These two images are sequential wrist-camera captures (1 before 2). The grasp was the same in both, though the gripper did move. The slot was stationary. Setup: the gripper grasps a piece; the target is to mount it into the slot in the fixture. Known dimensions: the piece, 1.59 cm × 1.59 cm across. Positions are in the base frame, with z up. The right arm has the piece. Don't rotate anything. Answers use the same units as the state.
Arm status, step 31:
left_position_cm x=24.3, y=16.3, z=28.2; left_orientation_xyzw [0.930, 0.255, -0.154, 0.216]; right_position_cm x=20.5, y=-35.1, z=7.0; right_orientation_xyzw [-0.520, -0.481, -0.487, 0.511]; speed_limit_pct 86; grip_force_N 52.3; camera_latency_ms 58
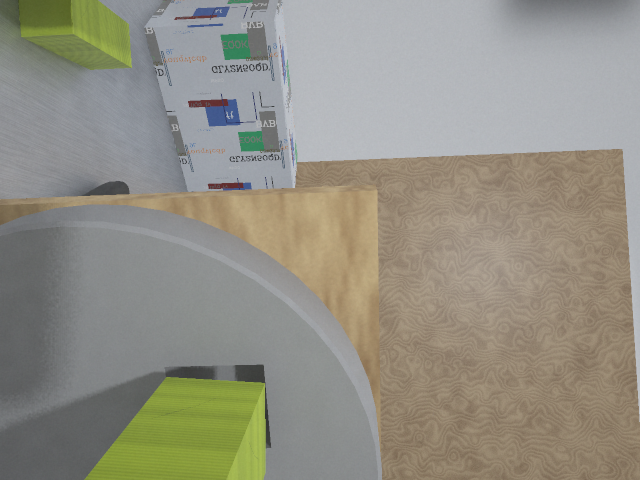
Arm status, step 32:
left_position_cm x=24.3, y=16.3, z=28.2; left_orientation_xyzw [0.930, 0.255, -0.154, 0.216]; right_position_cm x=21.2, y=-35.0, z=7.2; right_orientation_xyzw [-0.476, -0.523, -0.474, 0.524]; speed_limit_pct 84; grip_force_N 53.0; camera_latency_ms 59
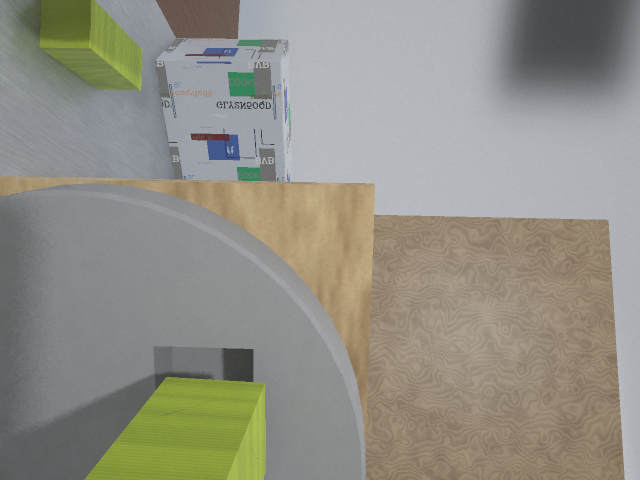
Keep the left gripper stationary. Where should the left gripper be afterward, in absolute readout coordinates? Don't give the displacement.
x=24.3, y=16.3, z=28.2

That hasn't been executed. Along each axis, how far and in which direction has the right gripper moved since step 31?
x=0.7, y=0.1, z=0.2
